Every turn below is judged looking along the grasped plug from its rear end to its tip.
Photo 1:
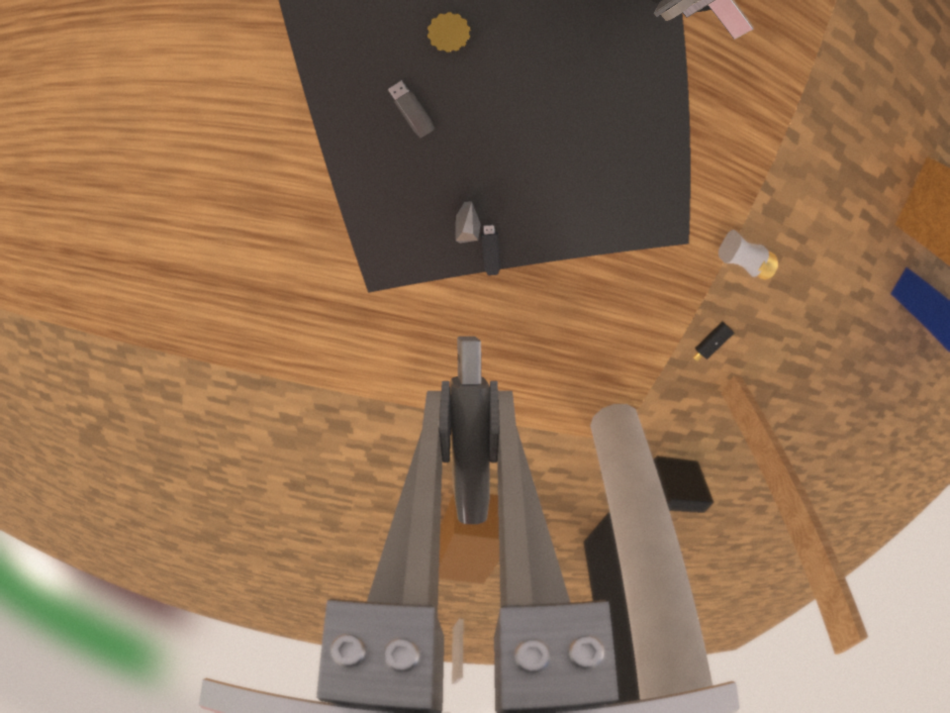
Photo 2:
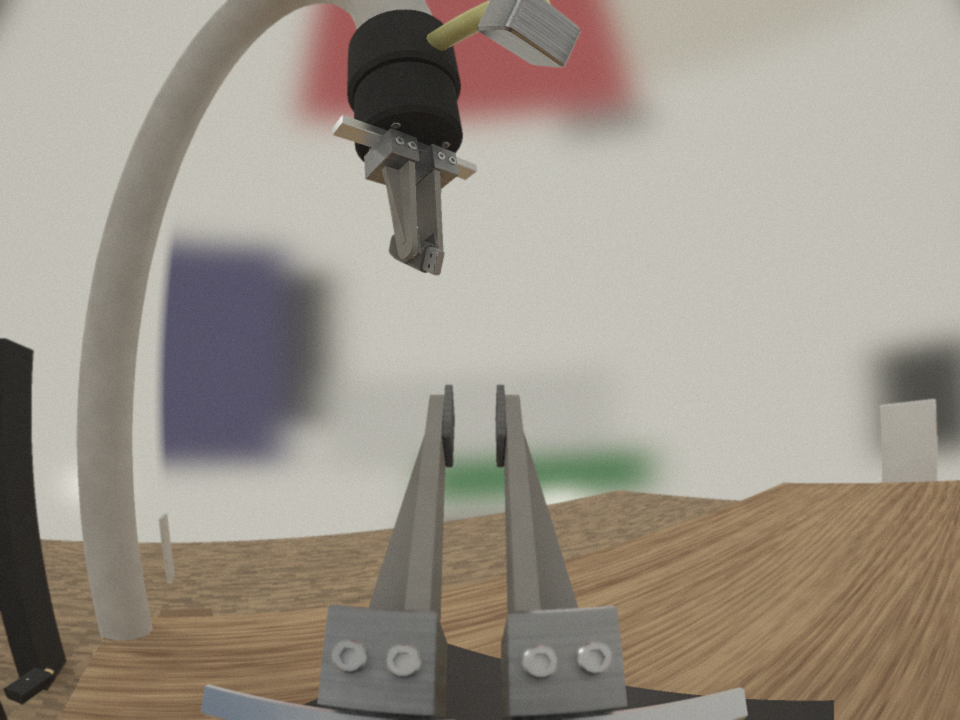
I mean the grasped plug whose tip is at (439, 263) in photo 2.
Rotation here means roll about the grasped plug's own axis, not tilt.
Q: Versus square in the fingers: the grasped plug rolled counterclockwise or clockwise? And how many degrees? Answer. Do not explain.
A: clockwise, 6°
